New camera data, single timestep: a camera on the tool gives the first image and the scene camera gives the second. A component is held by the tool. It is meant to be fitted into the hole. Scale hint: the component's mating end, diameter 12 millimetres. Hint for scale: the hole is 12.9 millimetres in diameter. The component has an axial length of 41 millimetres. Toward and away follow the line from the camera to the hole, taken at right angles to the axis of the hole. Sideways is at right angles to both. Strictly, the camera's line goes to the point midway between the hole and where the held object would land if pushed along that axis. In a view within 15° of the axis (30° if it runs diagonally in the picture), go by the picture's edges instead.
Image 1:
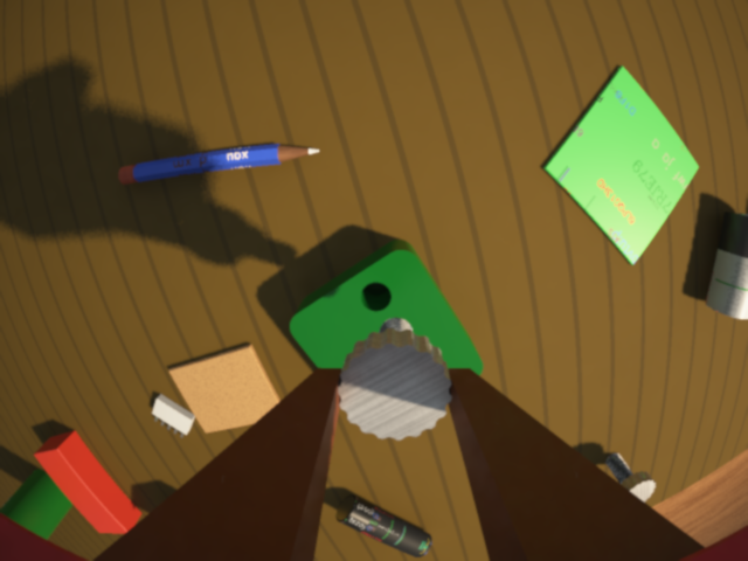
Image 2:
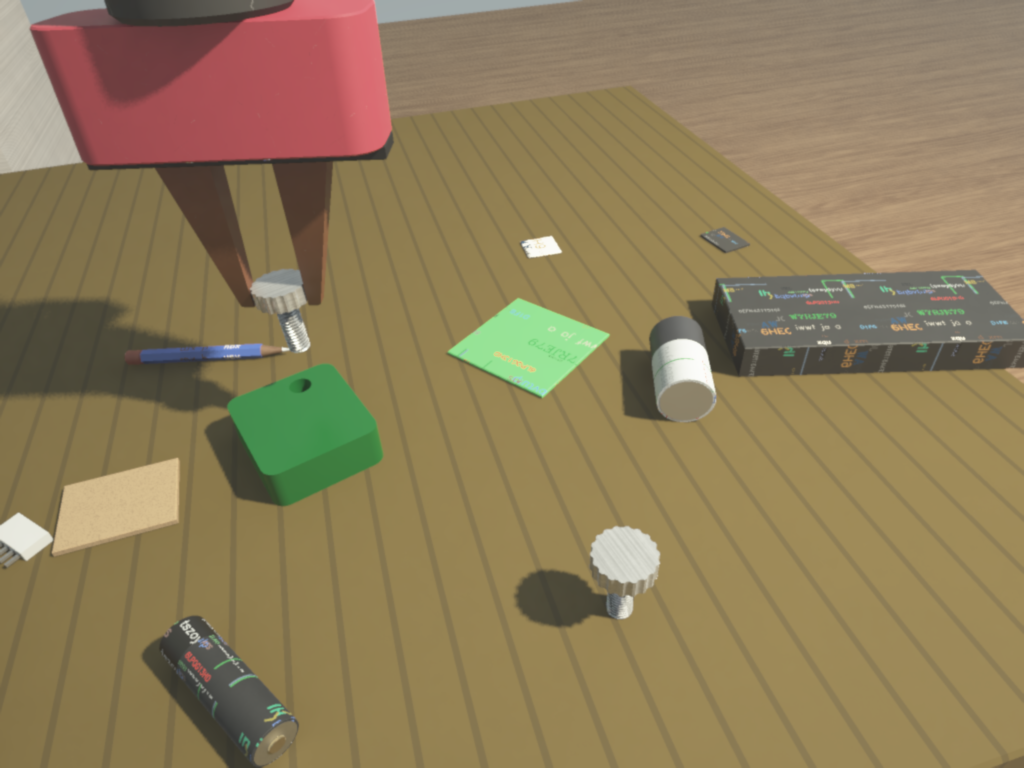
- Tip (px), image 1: x=396, y=332
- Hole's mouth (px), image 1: x=376, y=296
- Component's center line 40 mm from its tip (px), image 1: x=394, y=393
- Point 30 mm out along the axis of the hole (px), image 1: x=374, y=324
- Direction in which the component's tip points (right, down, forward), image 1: [0.04, -0.25, 0.97]
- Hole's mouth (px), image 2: x=300, y=385
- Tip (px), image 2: x=299, y=347
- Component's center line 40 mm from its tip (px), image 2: x=278, y=284
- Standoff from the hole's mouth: 30.2 mm
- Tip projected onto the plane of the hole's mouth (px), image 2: x=311, y=388
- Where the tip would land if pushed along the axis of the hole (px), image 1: x=393, y=303
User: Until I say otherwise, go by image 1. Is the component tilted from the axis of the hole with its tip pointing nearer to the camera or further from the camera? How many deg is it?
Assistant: Further, 1.4°
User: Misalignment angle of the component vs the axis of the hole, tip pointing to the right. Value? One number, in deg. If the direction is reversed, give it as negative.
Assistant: 2.4
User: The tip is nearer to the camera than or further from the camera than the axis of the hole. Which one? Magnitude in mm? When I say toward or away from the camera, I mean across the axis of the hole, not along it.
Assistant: Further, 3.0 mm
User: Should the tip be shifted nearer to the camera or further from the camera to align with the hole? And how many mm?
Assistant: Nearer, 3.0 mm
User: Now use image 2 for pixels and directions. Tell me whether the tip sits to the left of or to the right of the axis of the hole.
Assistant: Right
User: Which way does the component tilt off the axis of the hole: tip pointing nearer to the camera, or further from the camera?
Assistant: Nearer
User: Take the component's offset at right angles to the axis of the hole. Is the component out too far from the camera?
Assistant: No
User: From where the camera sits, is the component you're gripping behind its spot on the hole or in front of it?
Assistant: In front
